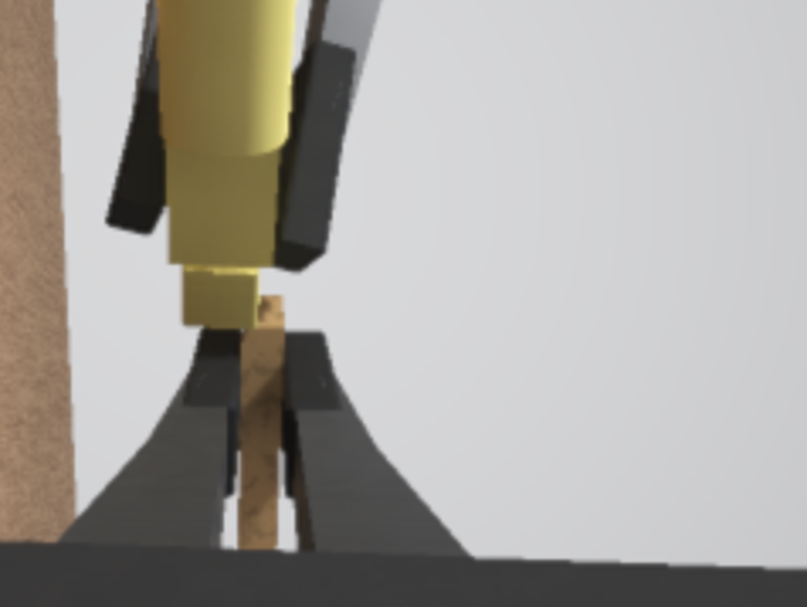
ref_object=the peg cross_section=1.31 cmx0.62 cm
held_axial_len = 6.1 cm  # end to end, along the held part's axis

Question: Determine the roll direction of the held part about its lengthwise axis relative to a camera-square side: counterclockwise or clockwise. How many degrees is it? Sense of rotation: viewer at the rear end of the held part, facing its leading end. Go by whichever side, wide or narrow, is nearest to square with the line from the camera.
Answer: clockwise, 3 degrees

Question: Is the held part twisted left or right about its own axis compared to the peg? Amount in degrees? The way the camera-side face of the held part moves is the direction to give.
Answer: left, 1 degree

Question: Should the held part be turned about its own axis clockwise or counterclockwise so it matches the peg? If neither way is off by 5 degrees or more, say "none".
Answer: none
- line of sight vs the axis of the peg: 68 degrees
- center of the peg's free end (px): (263, 310)
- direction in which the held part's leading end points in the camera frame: [-0.02, 0.82, 0.58]

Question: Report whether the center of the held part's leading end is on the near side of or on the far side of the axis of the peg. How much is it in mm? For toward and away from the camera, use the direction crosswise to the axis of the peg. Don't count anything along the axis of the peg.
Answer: far side, 0.1 mm
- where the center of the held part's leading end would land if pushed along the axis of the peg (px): (222, 308)

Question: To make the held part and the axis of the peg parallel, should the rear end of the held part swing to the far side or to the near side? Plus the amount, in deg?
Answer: far side, 21 degrees

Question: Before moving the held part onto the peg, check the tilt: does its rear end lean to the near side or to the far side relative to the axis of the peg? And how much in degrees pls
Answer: near side, 21 degrees
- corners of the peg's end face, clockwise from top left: (244, 294), (283, 295), (284, 327), (241, 326)
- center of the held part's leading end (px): (223, 288)
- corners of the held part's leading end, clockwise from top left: (192, 250), (260, 253), (257, 331), (181, 328)
